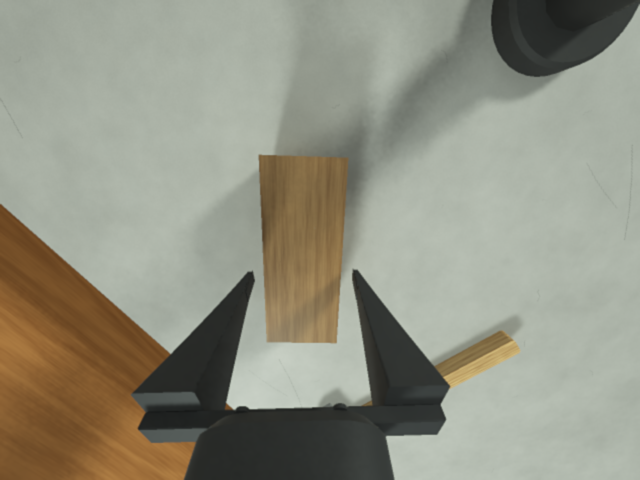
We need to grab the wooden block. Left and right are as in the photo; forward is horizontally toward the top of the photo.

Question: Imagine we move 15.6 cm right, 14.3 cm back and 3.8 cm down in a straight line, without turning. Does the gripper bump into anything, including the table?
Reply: Yes.
